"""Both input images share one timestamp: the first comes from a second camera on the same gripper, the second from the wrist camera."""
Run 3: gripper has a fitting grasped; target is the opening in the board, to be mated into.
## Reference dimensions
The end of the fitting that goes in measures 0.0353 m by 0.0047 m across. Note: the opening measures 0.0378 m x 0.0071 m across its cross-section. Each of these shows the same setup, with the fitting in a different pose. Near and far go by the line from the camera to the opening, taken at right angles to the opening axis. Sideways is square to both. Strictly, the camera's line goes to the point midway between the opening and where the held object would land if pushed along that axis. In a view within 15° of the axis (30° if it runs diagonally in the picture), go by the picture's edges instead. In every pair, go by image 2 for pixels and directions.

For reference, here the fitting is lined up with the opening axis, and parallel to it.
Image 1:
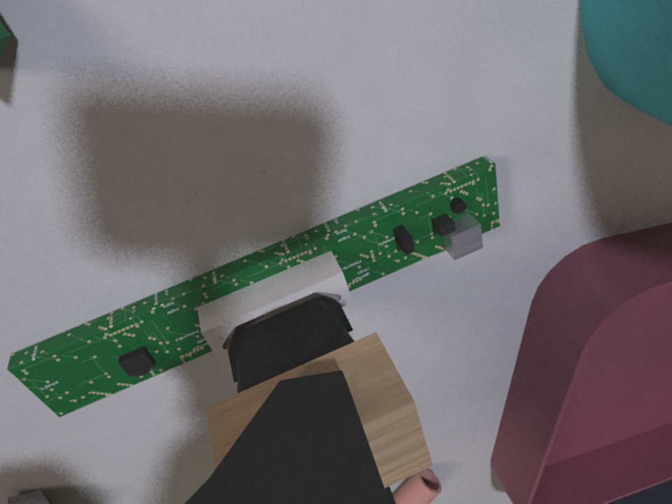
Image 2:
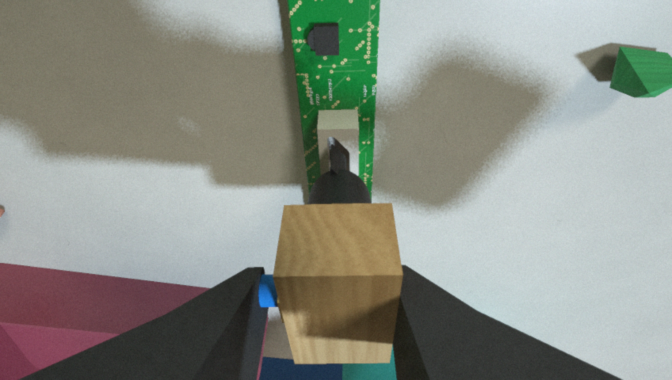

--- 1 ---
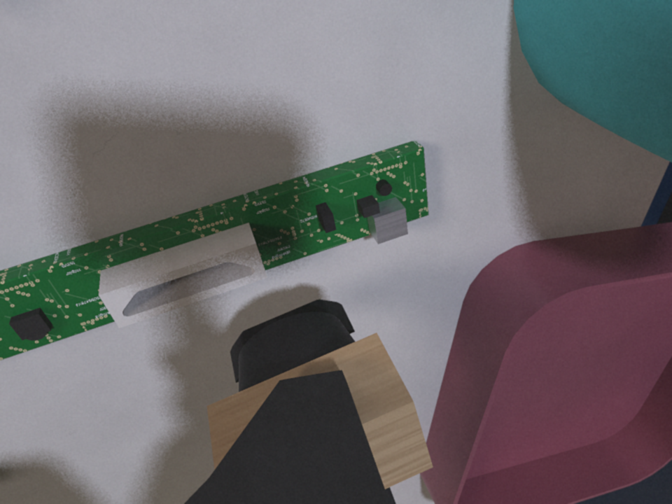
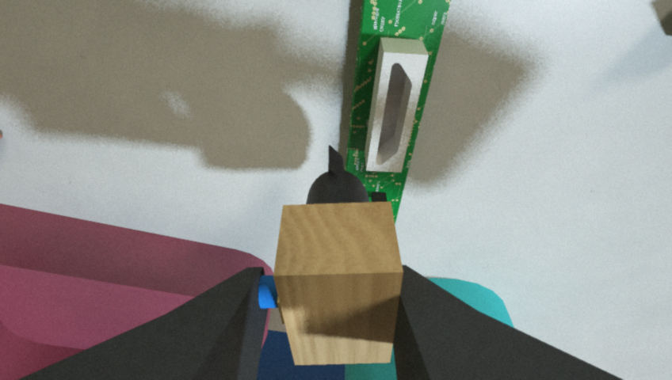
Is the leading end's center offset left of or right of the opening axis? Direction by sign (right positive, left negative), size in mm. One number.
-20.4
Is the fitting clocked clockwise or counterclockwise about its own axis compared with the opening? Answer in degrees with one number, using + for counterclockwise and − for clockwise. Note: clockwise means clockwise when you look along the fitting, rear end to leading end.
5.4

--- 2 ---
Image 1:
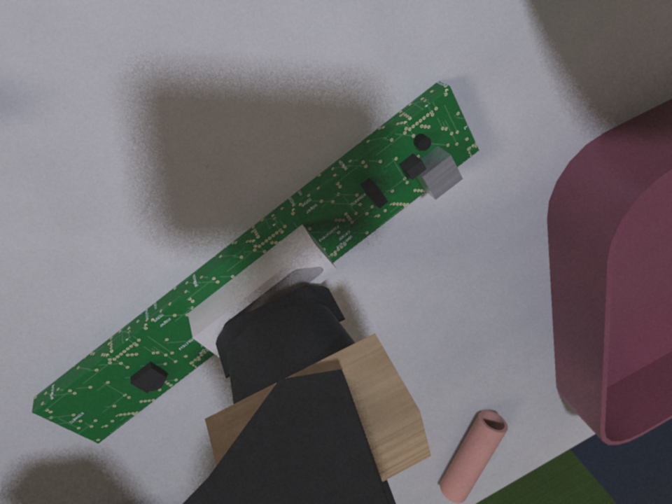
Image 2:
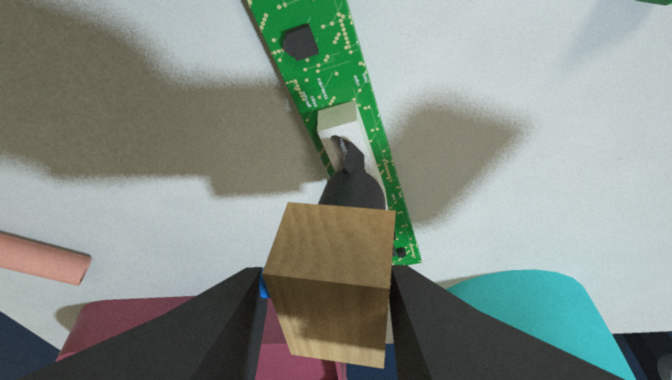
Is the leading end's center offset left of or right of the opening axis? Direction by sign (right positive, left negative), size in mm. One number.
0.5
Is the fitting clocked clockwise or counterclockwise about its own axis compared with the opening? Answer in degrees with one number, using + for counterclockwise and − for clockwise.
-14.6

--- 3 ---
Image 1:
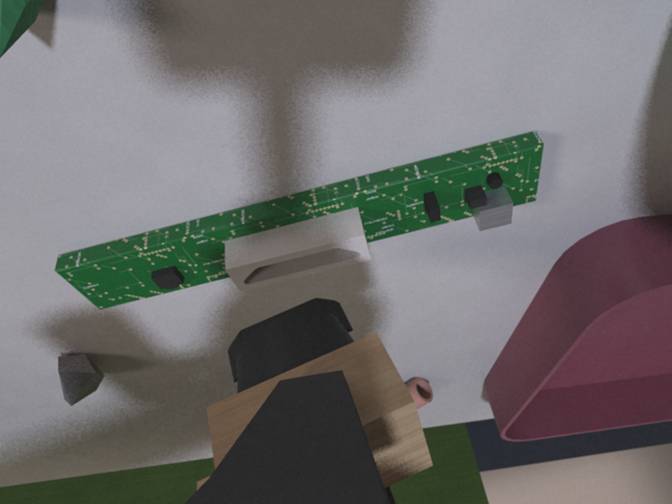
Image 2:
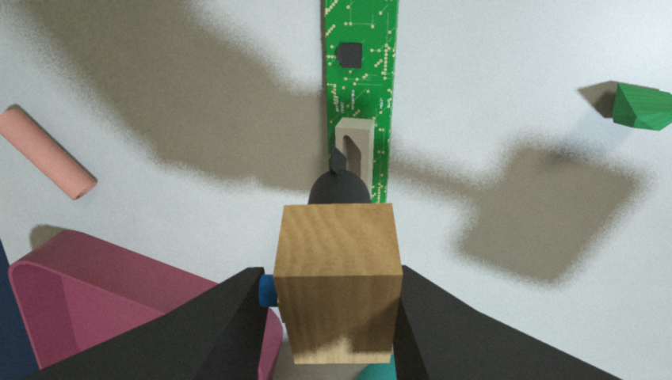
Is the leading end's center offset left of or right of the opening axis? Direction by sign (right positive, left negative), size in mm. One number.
-3.5
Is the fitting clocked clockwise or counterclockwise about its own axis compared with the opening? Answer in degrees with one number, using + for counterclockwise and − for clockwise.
-0.5

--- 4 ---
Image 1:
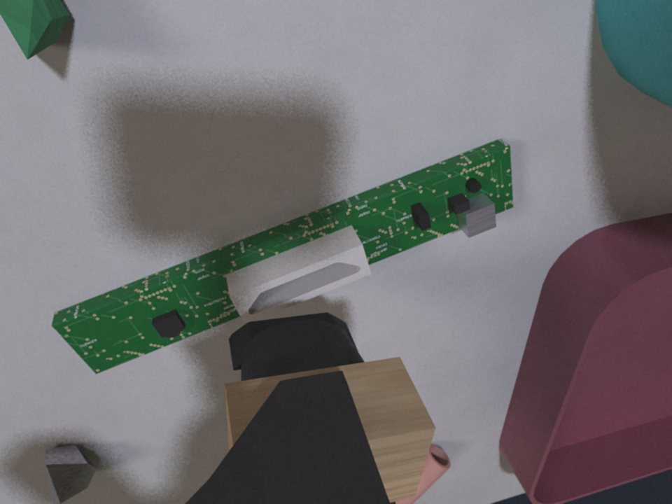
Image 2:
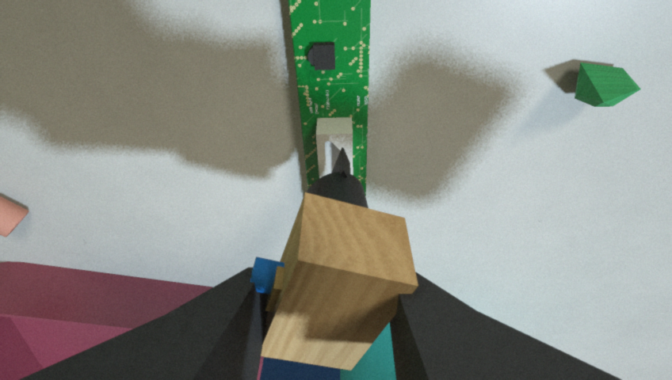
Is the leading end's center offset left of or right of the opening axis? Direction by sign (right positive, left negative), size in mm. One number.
-1.5
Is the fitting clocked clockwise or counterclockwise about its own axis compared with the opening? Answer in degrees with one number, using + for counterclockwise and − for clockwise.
-20.3
